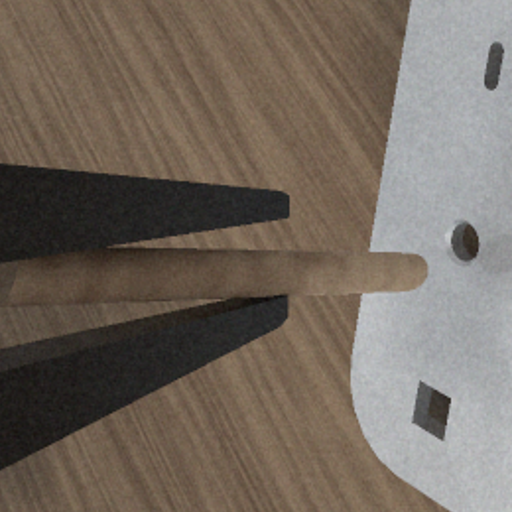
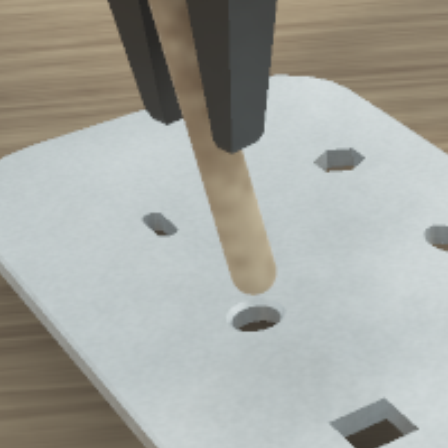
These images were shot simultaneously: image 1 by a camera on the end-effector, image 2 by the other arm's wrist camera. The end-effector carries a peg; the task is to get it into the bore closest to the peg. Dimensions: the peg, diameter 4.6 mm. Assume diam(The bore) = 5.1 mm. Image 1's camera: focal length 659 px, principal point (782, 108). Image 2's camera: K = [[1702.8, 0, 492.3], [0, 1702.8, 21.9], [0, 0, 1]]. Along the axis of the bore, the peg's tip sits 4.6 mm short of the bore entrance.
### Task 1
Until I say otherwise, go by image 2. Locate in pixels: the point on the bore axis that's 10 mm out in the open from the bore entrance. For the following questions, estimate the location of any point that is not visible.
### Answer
(244, 231)
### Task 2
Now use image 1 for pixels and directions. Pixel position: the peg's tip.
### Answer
(423, 271)
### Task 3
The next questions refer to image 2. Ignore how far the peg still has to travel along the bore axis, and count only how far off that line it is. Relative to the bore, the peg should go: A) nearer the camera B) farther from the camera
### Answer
B
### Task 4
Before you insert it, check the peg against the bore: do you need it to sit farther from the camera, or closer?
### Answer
Farther
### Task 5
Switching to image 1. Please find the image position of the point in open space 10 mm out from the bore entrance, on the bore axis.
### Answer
(390, 259)
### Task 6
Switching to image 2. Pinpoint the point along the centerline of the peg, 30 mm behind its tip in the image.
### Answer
(177, 14)
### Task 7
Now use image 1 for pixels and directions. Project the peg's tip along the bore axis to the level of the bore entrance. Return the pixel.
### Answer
(454, 263)
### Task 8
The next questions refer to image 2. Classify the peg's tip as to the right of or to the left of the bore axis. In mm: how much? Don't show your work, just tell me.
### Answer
Right, 0.7 mm
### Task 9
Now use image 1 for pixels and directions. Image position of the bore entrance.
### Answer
(461, 243)
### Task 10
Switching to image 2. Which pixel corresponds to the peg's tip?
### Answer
(259, 292)
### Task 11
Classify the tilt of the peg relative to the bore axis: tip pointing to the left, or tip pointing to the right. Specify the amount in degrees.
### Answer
Right, 8 degrees
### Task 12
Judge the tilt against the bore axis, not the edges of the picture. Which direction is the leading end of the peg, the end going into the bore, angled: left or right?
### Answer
right
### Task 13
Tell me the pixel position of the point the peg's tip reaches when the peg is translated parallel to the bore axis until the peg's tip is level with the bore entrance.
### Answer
(264, 330)
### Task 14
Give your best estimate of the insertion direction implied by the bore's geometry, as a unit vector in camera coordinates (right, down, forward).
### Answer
[0.05, 0.91, 0.40]
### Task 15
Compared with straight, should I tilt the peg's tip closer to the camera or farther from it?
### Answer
Farther from the camera.
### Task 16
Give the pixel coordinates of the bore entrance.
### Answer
(255, 314)
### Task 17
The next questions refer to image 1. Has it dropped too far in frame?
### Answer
Yes
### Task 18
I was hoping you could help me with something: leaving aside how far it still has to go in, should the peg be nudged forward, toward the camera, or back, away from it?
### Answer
forward
